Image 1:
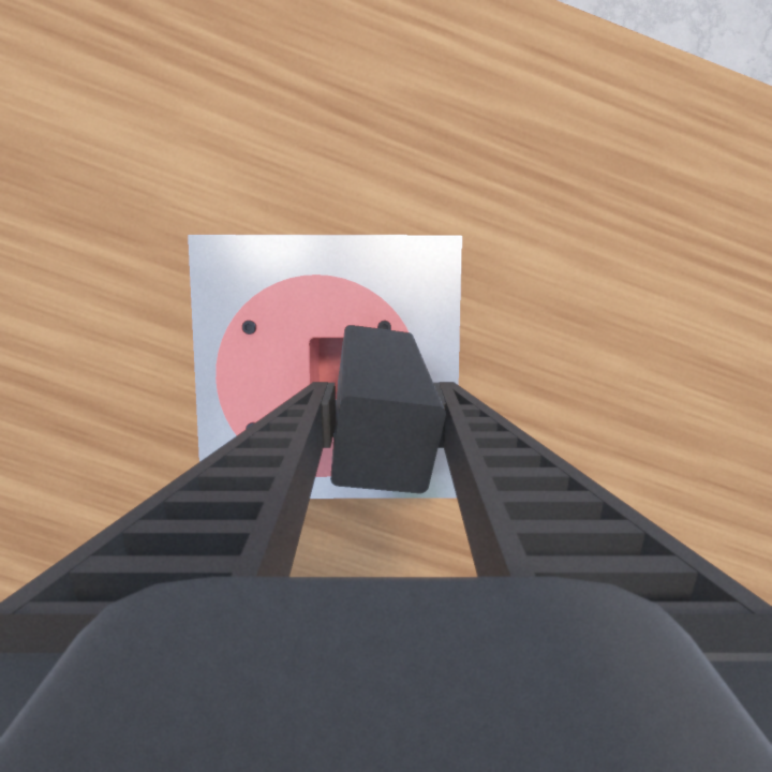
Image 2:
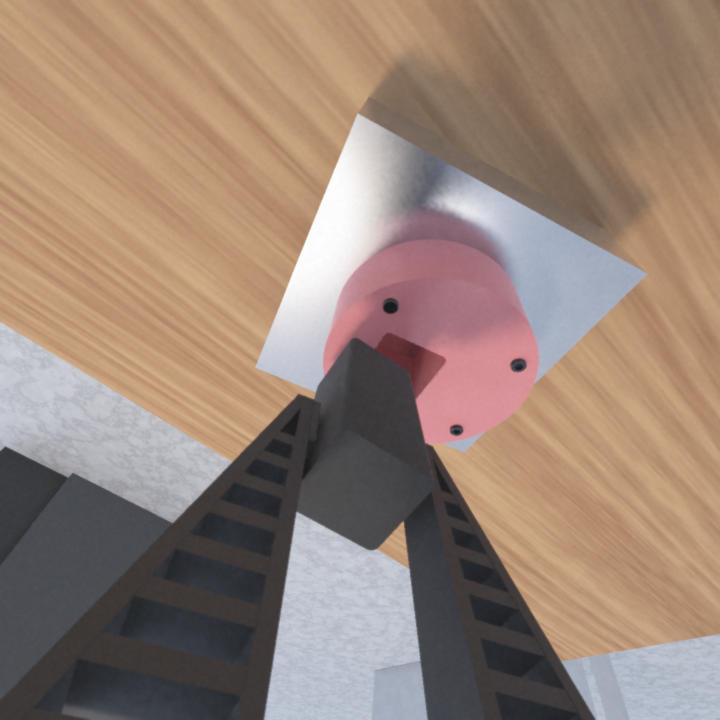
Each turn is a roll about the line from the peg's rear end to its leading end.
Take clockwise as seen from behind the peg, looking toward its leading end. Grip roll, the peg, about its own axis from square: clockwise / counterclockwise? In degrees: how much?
9° clockwise

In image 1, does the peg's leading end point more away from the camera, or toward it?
Away

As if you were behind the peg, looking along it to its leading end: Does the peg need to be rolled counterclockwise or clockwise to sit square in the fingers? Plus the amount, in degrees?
9° counterclockwise

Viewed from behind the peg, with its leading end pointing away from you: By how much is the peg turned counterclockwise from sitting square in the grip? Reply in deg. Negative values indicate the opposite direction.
-9
